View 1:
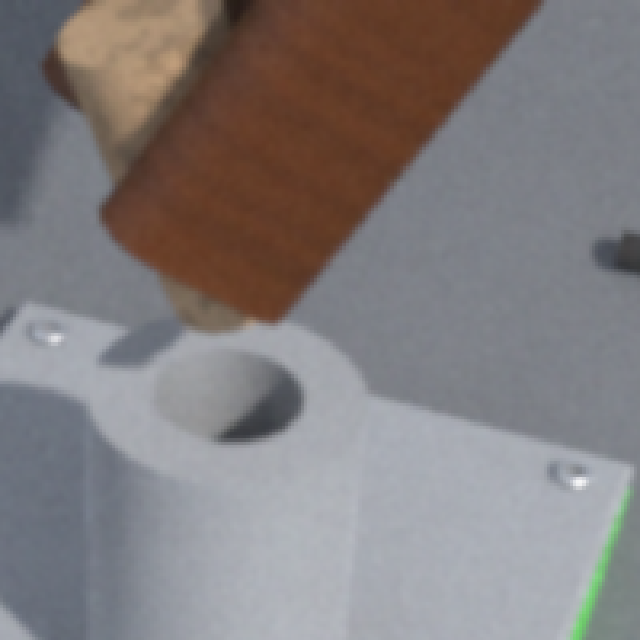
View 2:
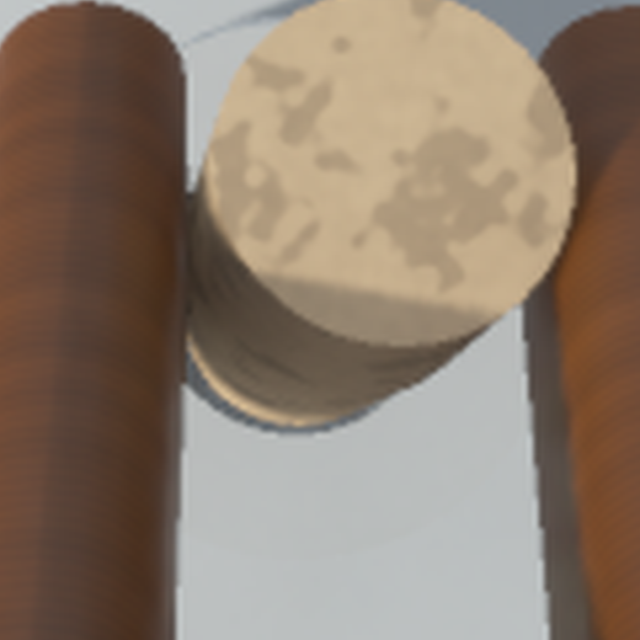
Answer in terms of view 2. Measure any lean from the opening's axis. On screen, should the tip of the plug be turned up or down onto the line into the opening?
up
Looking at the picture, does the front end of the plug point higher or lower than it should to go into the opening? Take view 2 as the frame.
lower
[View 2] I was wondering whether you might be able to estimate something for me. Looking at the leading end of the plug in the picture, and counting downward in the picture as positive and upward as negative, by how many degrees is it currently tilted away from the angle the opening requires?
+17°
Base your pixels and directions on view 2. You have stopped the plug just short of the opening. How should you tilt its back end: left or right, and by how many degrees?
Left, 8°
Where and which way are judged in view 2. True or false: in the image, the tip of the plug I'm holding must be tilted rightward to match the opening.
True
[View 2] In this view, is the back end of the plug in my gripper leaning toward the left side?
No
